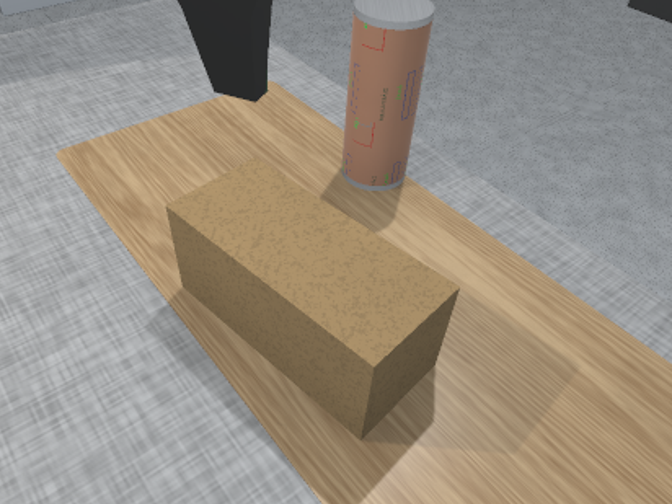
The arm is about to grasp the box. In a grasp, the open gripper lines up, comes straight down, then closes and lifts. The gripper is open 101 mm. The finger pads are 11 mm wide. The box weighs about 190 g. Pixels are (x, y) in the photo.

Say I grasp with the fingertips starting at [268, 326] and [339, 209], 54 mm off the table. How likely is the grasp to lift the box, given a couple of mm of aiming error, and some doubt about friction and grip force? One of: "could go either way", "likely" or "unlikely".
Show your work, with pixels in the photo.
Way in: clear.
The fingers overlap it by 16 mm from their tips.
Width at the pads: 77 mm
Once gripped, the pads press on it about 20° from head-on.
Weight: about 190 g
Center of mass: [303, 286], 2 mm horizontally from the middle of where it's gripped
The pads can hold that.
Answer: likely
